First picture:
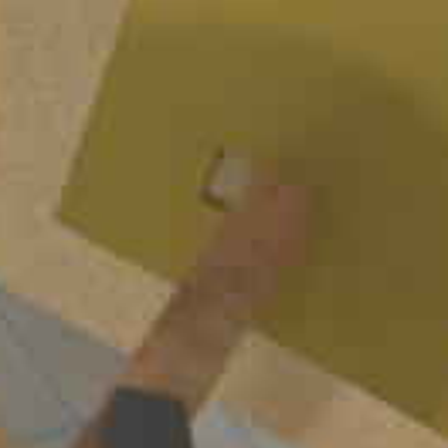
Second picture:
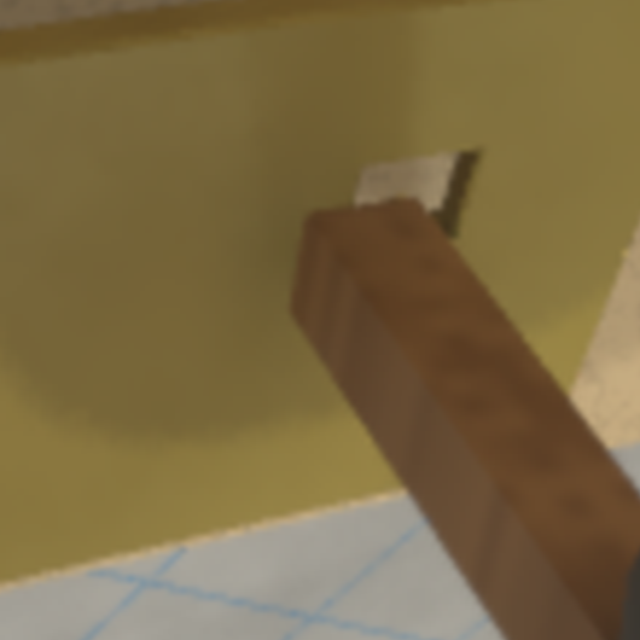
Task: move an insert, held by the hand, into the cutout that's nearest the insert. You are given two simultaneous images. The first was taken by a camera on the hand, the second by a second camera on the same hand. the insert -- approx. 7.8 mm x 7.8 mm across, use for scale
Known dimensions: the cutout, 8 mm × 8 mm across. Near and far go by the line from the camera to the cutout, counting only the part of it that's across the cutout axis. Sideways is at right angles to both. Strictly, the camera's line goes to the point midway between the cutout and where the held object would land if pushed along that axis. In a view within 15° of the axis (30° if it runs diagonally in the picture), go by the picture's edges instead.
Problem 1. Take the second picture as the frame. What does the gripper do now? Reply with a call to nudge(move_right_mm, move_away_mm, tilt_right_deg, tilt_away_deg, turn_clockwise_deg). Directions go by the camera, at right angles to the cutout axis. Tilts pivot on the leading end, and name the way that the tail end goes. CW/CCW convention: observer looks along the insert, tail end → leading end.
nudge(4.9, -0.1, -6, 9, -3)
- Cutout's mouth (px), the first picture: (242, 193)
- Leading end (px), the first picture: (282, 199)
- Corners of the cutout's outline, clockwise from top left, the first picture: (222, 148), (288, 184), (261, 236), (198, 201)
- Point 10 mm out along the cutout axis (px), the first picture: (210, 241)
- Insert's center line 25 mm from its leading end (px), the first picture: (179, 362)
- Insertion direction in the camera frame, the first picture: [0.40, -0.64, 0.66]
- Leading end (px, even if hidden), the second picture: (348, 249)
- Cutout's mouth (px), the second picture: (411, 204)
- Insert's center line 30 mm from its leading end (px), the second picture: (573, 568)
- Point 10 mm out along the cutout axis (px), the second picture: (472, 320)
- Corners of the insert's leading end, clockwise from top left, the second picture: (308, 213), (404, 200), (386, 283), (294, 298)
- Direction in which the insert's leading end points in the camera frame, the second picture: [-0.50, -0.68, 0.53]
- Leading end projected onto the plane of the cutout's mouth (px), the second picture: (344, 239)
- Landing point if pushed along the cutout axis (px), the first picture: (284, 196)
